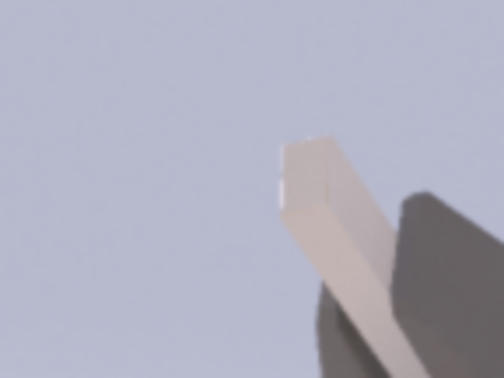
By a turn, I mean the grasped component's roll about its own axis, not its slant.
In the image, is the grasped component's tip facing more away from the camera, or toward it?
Toward
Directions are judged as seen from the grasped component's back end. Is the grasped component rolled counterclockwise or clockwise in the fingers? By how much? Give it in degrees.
Clockwise, 5.0°
